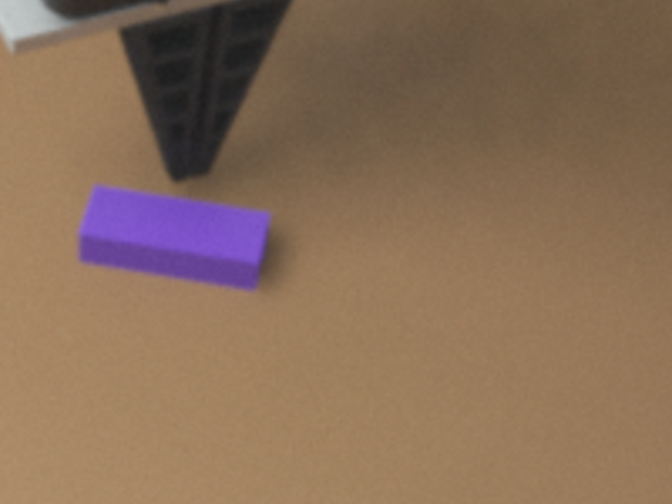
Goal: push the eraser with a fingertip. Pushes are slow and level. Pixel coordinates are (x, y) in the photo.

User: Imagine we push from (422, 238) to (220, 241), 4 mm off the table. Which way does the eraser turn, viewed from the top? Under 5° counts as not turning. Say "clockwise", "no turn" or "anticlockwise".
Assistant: no turn
